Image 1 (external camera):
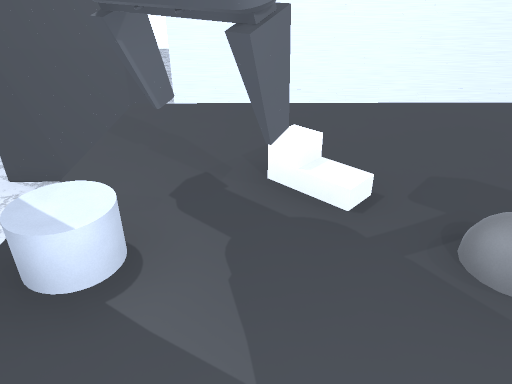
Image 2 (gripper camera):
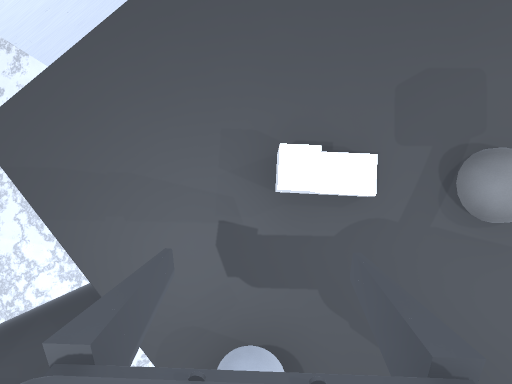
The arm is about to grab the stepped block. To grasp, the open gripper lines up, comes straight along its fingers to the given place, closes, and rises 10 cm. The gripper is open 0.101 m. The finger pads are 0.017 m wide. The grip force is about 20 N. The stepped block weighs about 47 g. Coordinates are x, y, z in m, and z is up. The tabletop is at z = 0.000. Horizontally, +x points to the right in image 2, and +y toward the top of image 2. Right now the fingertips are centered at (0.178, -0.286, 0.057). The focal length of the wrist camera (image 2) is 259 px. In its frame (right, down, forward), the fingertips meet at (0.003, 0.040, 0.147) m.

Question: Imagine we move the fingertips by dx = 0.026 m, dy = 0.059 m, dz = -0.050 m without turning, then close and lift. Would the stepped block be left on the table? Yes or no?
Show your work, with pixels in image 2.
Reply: Open fingertips: (230, 170) and (362, 171)
Their height above the table: 0.007 m
Way in: a finger hits the stepped block at (367, 184).
Answer: Yes
